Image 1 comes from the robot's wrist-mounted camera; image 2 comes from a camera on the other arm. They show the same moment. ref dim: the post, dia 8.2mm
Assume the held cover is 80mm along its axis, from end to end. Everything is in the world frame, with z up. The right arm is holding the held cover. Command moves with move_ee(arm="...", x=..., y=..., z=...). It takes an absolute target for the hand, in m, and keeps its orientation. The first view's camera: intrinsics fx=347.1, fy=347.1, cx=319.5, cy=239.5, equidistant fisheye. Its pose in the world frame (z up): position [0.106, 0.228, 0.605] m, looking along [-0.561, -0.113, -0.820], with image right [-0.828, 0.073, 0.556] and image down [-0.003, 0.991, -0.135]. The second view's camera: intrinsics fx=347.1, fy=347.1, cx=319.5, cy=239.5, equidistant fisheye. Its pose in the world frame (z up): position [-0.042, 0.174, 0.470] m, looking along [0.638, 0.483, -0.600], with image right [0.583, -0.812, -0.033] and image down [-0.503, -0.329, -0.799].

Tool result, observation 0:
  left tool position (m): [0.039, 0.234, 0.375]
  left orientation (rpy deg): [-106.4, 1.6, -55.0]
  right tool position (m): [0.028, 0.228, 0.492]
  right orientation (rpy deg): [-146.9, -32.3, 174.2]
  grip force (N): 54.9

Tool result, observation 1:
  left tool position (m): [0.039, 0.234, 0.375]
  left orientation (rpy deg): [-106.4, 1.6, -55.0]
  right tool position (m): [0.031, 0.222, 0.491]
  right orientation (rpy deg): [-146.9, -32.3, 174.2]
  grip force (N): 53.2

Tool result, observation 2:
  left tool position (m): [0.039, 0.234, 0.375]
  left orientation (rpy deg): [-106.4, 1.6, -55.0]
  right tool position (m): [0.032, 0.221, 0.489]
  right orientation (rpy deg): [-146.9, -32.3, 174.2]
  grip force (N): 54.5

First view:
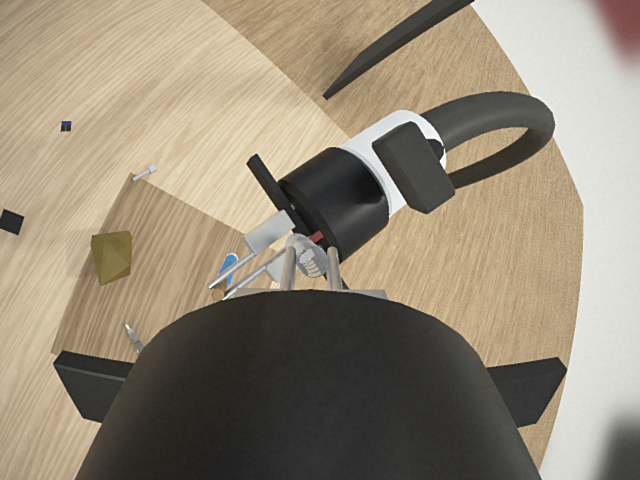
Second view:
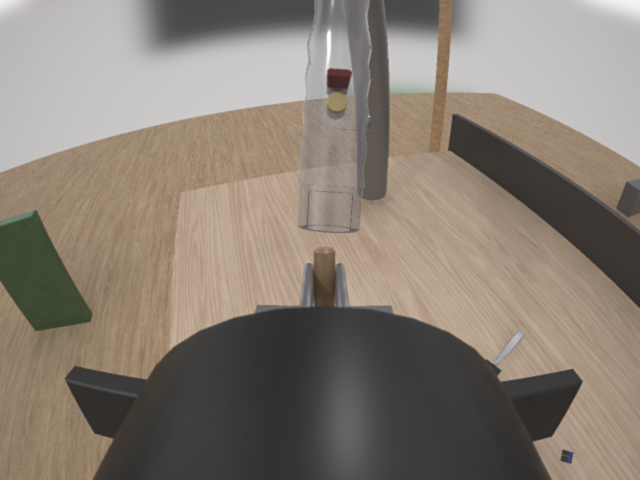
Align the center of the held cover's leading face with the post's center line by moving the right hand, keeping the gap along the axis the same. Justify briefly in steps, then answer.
Now at [0.032, 0.221, 0.489]
Move by [0.043, 0.032, -0.028]
x: 0.032 + 0.043 = 0.075
y: 0.221 + 0.032 = 0.253
z: 0.489 - 0.028 = 0.461
Answer: move_ee(arm="right", x=0.075, y=0.253, z=0.461)
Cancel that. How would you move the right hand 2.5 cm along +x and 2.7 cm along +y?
move_ee(arm="right", x=0.057, y=0.248, z=0.489)
